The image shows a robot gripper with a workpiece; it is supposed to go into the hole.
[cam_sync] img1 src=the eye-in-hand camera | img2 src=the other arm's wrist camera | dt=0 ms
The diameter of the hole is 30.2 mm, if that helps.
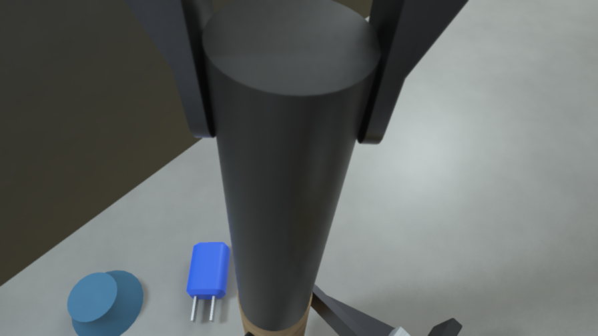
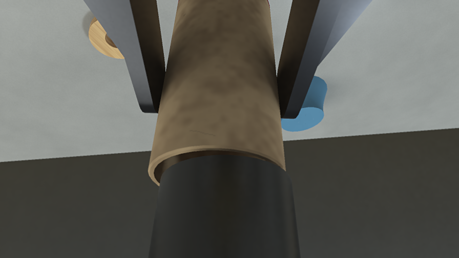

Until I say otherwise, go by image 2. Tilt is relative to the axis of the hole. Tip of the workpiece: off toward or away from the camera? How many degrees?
Away, 2°
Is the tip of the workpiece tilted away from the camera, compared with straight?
Yes
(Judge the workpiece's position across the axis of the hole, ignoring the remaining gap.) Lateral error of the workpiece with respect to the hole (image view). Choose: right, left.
Right
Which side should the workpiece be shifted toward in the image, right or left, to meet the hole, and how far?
Left, 2.1 mm
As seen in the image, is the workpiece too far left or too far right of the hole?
Too far right
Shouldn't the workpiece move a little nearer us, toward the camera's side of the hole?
No
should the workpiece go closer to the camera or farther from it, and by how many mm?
farther from the camera, 1.9 mm
